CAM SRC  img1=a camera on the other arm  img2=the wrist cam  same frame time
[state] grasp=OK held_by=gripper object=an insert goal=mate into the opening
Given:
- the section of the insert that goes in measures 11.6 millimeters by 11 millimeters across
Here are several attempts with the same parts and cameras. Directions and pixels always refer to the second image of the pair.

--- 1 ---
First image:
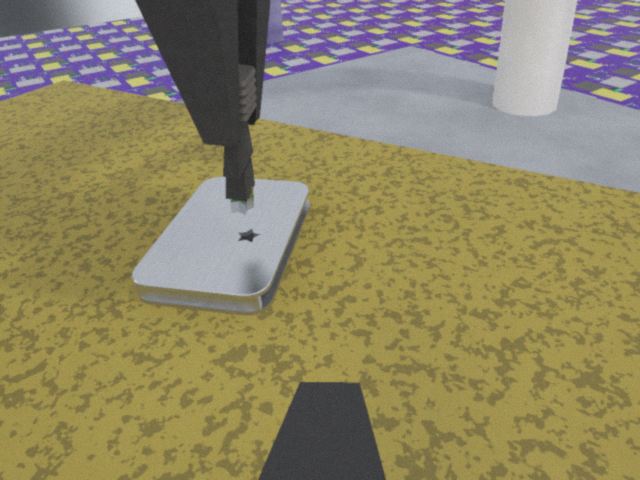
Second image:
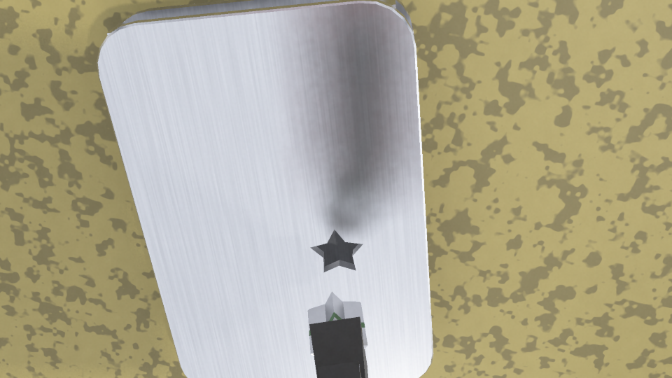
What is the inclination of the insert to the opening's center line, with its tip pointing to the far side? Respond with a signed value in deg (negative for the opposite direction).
-4
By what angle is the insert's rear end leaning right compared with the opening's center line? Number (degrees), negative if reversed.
+7
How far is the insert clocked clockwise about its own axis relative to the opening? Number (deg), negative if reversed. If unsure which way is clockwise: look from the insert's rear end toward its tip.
-1
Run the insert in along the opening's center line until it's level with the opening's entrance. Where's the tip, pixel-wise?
[338, 262]
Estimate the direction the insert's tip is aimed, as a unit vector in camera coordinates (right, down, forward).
[-0.07, -0.54, 0.84]

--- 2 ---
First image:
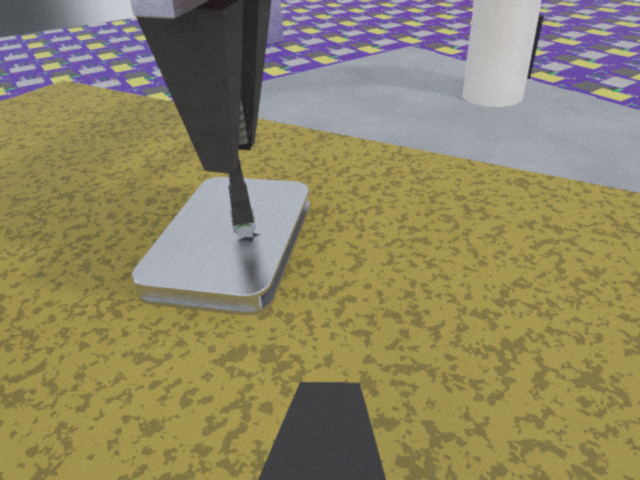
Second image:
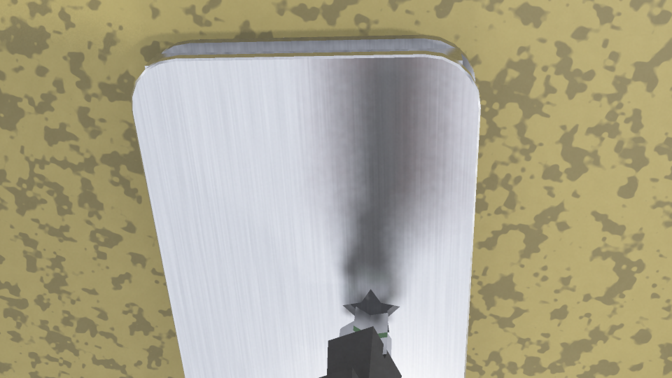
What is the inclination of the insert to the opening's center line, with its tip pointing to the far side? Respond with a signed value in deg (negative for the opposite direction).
0
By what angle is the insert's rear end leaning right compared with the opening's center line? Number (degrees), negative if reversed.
0
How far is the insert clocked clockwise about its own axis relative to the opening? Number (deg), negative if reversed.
-24
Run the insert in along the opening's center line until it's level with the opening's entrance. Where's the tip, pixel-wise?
[368, 318]
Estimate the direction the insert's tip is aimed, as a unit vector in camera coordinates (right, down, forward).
[0.10, -0.48, 0.87]
